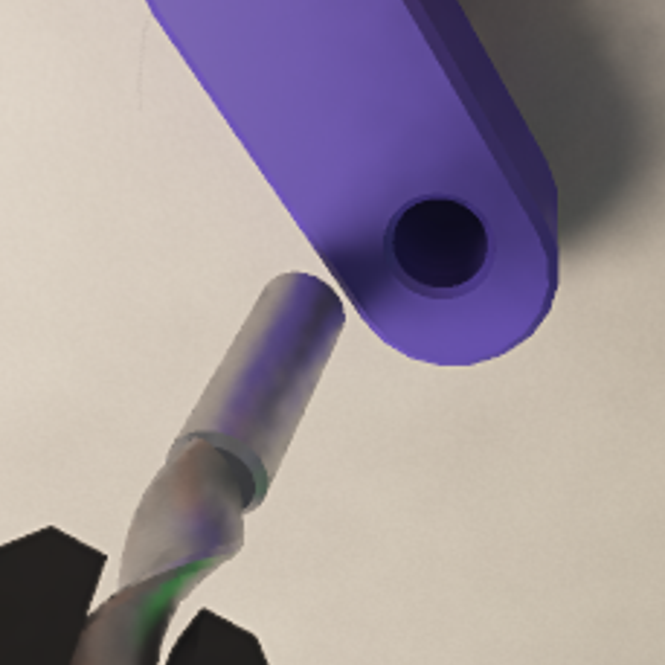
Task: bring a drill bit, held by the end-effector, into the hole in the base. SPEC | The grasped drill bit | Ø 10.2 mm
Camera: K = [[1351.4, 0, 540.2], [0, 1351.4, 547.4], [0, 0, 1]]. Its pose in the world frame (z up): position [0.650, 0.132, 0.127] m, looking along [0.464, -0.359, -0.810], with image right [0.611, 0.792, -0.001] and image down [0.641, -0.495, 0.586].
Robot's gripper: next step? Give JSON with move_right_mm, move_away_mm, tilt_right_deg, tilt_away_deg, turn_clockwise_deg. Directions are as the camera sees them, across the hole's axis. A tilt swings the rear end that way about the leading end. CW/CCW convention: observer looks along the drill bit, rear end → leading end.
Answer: {"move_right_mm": 13.6, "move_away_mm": -10.6, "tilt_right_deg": 5, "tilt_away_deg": -3, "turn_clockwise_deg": 0}
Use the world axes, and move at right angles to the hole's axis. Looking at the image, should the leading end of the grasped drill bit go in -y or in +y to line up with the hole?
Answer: +y
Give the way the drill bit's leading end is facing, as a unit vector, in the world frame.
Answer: [0.04, 0.10, -0.99]
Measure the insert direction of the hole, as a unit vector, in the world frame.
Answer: [0.00, 0.00, -1.00]
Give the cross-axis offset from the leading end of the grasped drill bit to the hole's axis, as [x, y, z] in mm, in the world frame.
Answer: [4.9, 16.6, 0.0]
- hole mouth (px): (439, 247)
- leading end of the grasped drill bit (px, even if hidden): (304, 307)
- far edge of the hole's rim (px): (428, 289)
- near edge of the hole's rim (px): (451, 203)
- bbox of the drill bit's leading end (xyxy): [270, 276, 338, 338]
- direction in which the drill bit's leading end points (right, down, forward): [0.10, -0.60, 0.79]
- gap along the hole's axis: 3.0 mm
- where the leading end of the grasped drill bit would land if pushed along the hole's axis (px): (307, 296)
